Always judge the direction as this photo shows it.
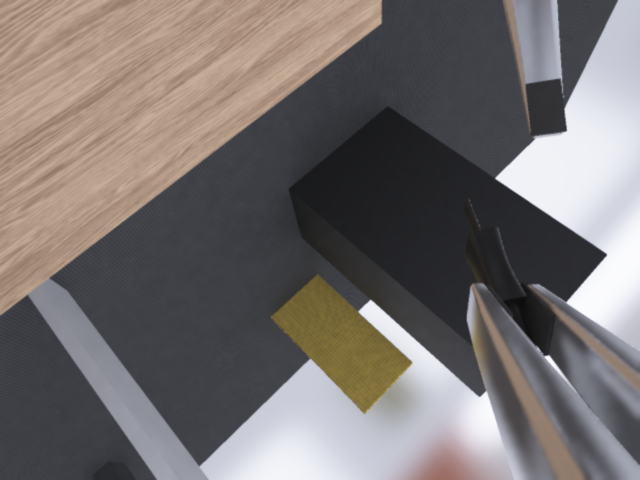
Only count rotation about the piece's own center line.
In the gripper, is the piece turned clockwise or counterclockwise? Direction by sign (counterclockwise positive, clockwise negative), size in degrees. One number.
+10
